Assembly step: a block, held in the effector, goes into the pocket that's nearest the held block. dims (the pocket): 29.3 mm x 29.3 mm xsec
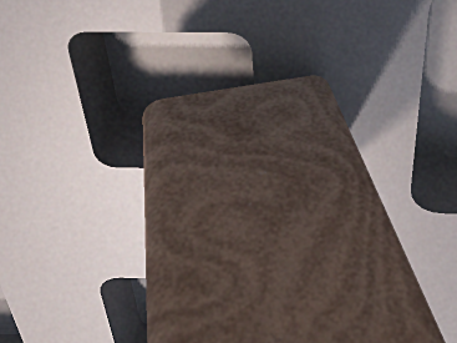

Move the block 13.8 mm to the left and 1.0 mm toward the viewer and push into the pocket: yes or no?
No. Tilt the block's rear end 15° to the left and 5° away from the viewer, pivoting on its tip. Then make that move, and guide it straight in.

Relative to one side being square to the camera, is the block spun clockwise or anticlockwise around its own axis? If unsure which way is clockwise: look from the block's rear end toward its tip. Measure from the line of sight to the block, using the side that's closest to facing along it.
clockwise
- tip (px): (242, 157)
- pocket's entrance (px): (167, 105)
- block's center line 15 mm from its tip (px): (259, 235)
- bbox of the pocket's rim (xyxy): [63, 31, 259, 170]
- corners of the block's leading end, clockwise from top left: (139, 101), (329, 72), (326, 202), (162, 235)
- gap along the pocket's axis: 6.7 mm
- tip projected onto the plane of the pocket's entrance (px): (247, 127)
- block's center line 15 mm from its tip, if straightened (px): (229, 238)
